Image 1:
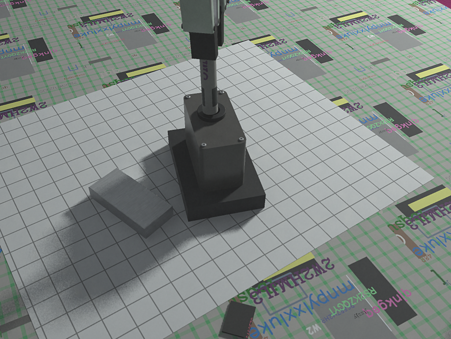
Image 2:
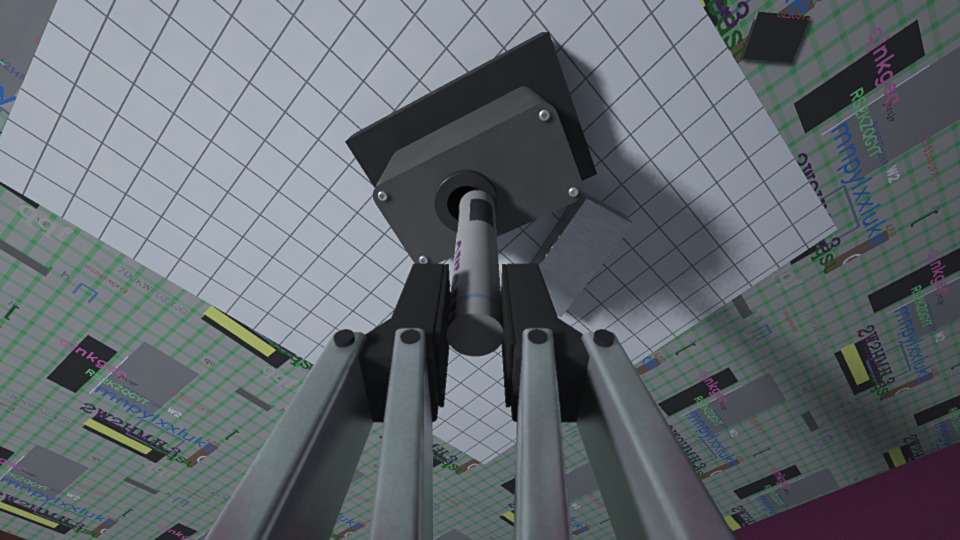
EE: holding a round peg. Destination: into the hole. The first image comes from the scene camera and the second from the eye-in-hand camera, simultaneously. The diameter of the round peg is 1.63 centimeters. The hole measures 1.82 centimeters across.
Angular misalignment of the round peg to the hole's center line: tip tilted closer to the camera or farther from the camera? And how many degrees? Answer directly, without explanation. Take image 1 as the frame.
Closer, 2.7 degrees
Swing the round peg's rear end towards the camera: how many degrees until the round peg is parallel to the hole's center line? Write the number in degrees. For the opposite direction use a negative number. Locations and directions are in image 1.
2.7
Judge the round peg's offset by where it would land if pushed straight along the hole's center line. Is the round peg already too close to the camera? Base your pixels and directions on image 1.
Yes
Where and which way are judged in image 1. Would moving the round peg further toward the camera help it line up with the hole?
No
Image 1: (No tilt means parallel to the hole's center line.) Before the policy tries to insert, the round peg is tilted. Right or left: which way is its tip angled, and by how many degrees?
Right, 1.9 degrees
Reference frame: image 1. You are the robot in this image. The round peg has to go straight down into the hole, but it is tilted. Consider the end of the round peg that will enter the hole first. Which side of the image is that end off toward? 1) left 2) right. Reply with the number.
2
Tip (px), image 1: [210, 110]
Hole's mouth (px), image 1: [211, 109]
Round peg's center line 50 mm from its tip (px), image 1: [208, 68]
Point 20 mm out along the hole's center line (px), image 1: [211, 94]
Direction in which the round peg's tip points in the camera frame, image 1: [0.02, 0.75, 0.67]
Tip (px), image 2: [477, 206]
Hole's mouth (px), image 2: [466, 204]
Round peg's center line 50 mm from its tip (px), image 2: [476, 263]
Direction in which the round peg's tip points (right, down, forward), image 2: [0.00, -0.54, 0.84]
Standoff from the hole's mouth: 3.0 mm
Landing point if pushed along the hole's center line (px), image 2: [476, 204]
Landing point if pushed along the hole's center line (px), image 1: [210, 112]
